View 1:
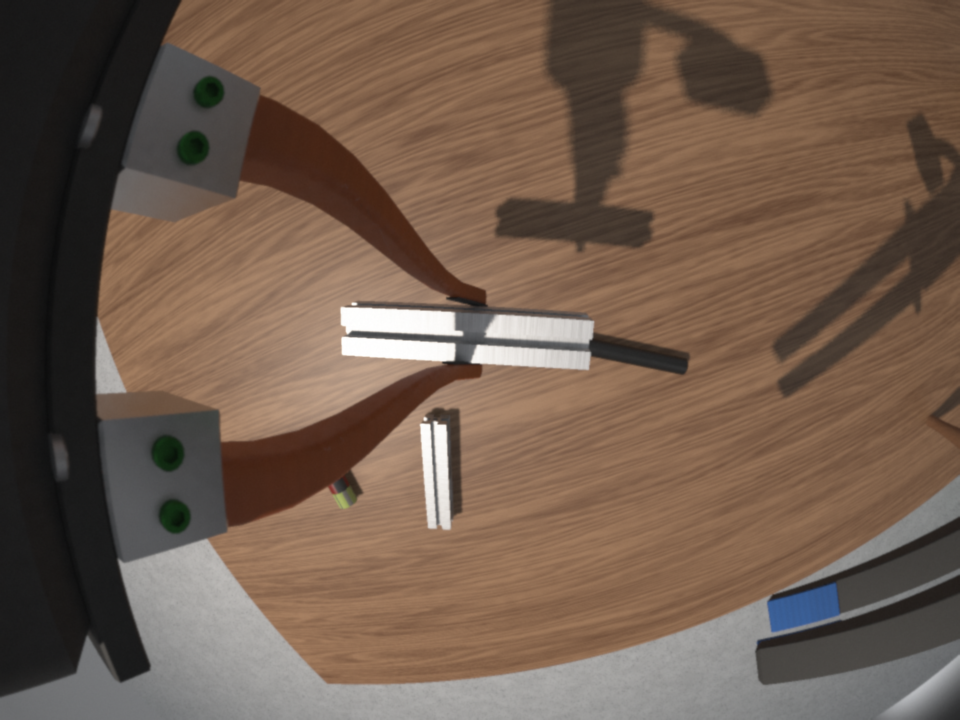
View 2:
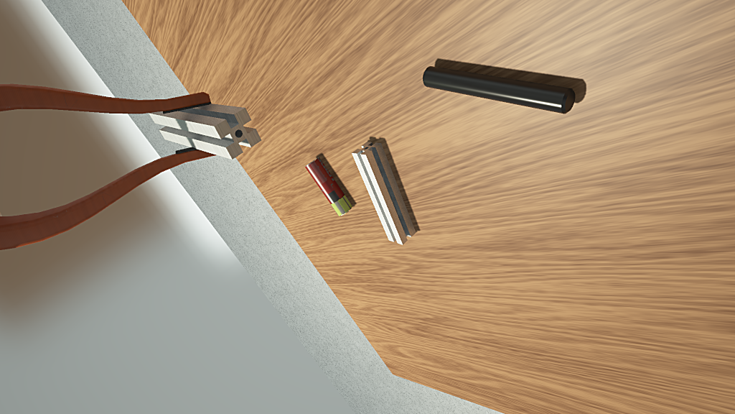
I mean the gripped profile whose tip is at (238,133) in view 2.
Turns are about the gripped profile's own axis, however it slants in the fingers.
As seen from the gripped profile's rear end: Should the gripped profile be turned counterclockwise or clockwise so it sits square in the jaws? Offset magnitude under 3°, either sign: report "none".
counterclockwise
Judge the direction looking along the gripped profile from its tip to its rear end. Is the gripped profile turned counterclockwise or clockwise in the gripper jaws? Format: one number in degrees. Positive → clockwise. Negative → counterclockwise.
-14.0
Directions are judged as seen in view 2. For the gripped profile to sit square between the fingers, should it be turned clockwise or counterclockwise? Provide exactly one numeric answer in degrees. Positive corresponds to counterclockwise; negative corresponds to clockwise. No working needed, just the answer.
-14.0
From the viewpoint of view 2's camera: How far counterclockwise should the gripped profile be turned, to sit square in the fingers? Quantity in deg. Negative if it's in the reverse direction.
-14.0
